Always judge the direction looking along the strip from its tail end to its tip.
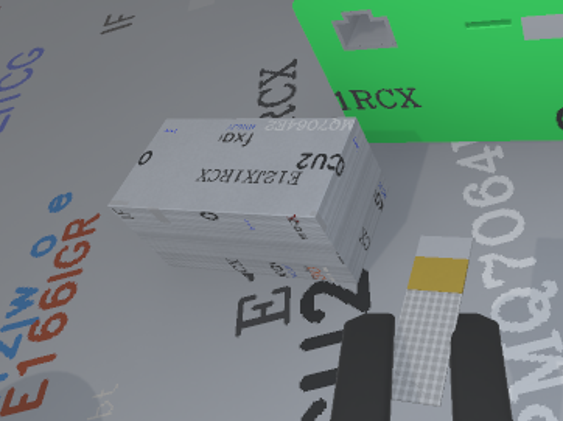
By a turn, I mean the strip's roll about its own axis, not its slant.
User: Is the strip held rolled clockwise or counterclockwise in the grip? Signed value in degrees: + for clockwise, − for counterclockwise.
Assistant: -16
